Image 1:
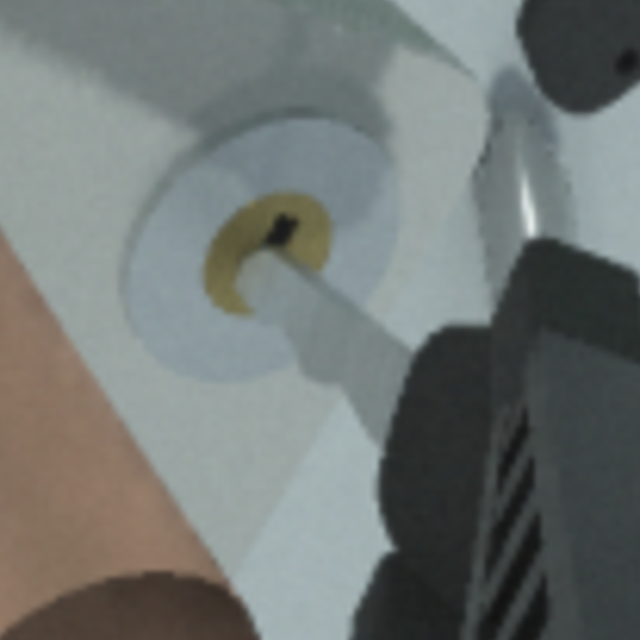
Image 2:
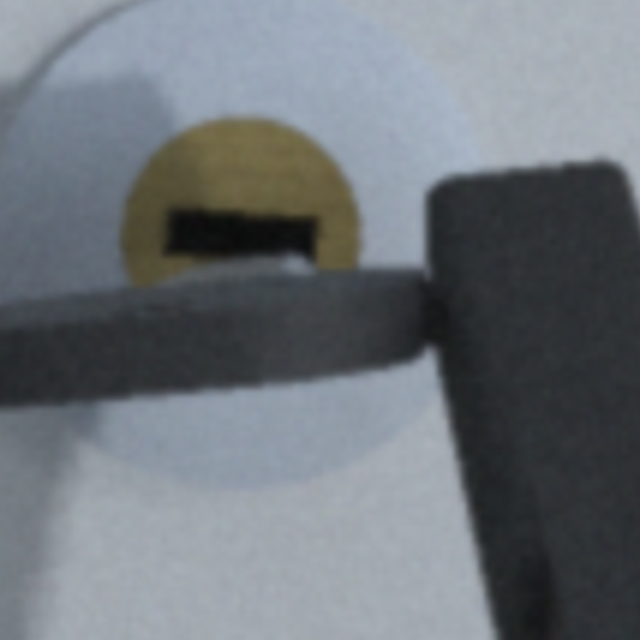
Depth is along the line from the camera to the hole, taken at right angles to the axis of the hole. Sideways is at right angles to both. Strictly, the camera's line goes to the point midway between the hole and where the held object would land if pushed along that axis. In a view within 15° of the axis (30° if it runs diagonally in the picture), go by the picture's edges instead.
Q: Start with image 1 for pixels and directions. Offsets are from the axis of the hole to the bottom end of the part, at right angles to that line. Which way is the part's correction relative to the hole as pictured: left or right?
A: Right
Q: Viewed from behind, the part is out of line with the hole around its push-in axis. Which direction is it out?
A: Counterclockwise
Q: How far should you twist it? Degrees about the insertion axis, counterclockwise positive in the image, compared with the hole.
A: -10
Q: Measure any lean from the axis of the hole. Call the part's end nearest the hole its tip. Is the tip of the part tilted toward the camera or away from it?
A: away
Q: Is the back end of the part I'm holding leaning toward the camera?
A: Yes.
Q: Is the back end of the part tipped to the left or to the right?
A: right
